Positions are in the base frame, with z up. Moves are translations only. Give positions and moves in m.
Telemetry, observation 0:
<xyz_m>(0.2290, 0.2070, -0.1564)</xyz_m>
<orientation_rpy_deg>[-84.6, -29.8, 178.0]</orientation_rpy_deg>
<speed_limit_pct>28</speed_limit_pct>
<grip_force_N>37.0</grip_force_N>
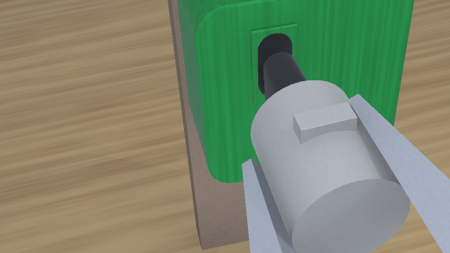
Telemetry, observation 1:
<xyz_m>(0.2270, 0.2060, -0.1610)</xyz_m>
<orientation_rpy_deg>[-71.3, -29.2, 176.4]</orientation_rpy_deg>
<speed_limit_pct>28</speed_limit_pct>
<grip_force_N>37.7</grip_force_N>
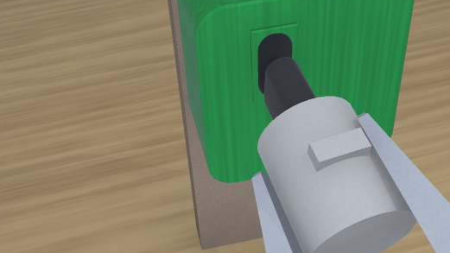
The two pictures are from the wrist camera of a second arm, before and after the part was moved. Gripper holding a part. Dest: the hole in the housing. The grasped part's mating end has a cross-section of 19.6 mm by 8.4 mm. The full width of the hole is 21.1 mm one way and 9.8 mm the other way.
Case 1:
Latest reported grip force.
37.7 N
